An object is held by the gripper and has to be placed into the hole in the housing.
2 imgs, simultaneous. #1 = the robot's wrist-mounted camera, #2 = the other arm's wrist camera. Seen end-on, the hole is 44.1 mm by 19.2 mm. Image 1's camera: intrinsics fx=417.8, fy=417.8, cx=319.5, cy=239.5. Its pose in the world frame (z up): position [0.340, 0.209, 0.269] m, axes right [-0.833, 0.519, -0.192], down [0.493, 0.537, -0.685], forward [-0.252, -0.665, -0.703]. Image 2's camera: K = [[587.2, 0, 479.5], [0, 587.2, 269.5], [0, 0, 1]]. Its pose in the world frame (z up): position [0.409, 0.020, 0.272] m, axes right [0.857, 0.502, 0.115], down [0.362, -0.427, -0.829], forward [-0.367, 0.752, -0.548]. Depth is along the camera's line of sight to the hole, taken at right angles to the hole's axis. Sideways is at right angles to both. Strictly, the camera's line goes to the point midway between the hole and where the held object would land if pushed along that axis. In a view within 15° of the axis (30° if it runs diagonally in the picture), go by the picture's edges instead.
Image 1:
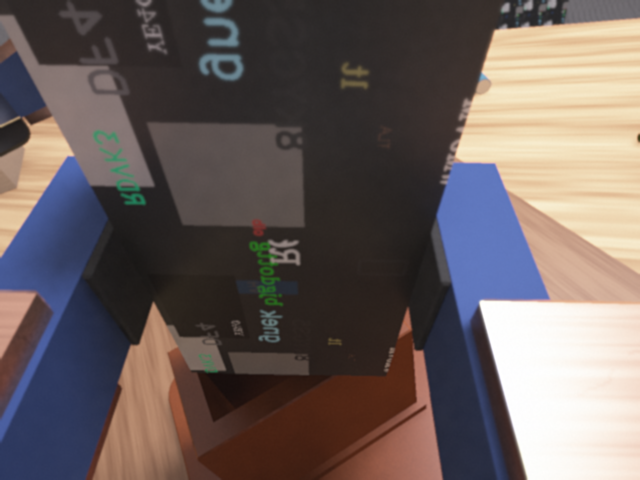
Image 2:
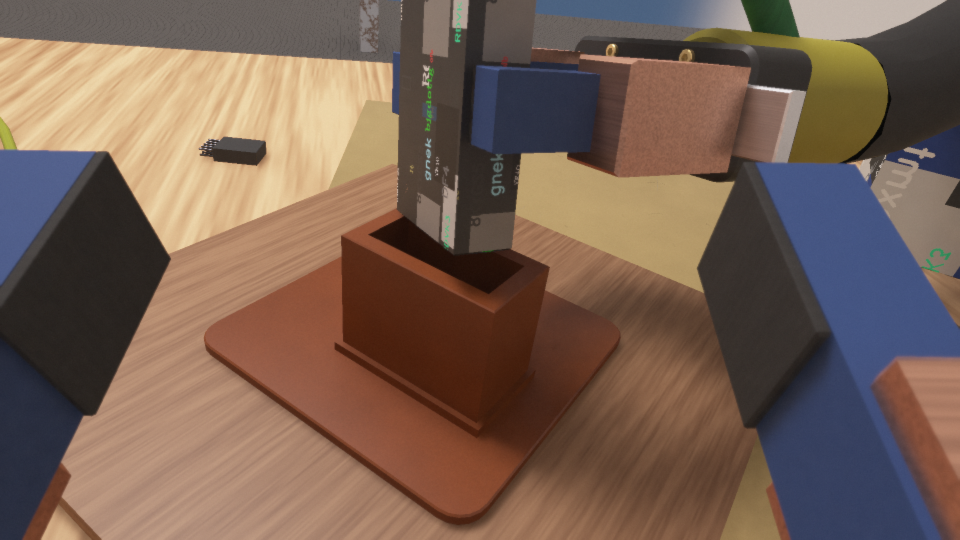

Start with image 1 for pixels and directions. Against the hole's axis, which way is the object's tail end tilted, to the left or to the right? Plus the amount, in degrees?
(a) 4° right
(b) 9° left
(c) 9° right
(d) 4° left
c

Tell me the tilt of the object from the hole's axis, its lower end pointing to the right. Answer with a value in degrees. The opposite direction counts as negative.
-9

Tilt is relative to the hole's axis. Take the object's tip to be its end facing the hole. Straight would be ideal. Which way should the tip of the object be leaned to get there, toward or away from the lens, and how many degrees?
Toward the lens, 8°

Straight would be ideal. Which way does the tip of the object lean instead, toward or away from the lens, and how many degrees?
Away from the lens, 8°

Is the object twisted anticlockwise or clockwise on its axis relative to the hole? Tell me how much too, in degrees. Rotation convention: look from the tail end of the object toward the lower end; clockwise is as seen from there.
29° clockwise

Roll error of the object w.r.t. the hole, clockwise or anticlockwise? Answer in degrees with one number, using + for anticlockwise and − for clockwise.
-29

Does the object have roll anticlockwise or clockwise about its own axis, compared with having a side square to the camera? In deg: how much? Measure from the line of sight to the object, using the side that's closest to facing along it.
8° clockwise

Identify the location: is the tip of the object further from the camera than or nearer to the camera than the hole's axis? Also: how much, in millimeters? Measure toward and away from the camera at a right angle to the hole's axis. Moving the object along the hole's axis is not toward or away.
4 mm nearer
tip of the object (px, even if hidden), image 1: (291, 339)
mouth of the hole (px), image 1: (283, 341)
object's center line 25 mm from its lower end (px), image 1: (285, 276)
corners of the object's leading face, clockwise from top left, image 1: (210, 307), (376, 310), (382, 374), (196, 370)
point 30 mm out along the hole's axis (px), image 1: (245, 263)
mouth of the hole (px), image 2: (445, 250)
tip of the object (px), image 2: (449, 229)
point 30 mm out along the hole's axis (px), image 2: (454, 155)
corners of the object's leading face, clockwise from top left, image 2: (399, 212), (446, 209), (508, 249), (454, 255)
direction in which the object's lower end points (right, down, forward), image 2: [-0.07, 0.93, 0.37]
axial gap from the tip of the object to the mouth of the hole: 5 mm
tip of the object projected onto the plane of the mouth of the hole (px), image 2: (448, 243)
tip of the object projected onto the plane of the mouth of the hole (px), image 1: (296, 349)

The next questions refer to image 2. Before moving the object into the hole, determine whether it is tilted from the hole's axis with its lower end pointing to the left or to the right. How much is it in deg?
2° right
